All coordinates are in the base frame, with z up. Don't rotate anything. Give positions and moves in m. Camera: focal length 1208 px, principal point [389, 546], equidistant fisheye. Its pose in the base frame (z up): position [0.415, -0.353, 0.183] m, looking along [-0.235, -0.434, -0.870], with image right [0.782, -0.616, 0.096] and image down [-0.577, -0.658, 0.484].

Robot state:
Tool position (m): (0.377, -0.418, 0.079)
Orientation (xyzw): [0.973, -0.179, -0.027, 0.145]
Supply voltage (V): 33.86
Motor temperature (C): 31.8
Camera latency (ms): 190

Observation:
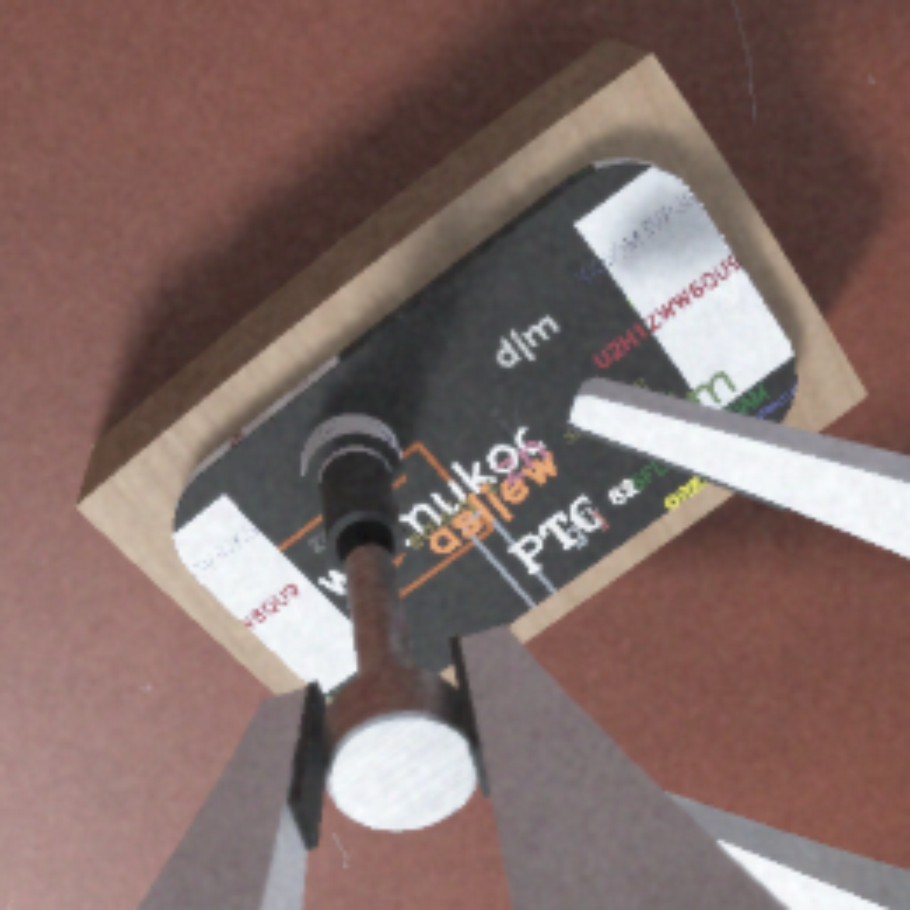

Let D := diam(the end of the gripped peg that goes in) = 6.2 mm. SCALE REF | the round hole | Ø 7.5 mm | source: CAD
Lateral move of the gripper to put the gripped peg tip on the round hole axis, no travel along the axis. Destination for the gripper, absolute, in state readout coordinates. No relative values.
(0.377, -0.418, 0.079)
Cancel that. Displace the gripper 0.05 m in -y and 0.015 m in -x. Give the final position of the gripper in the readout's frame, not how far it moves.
(0.362, -0.468, 0.079)
